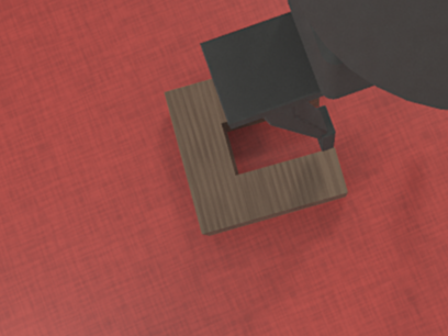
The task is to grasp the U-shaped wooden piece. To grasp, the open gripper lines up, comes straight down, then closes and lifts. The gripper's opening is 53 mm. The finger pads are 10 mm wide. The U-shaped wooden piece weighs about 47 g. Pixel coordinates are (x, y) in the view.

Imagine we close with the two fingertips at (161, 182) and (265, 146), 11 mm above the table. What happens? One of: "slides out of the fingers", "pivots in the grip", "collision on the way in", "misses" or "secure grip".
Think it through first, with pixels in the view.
Way in: clear.
The fingers overlap it by 10 mm from their tips.
Width at the pads: 22 mm
Once gripped, the pads press on it head-on.
Weight: about 47 g
Center of mass: (249, 147), 22 mm horizontally from the middle of where it's gripped
The pads can hold that.
Answer: secure grip
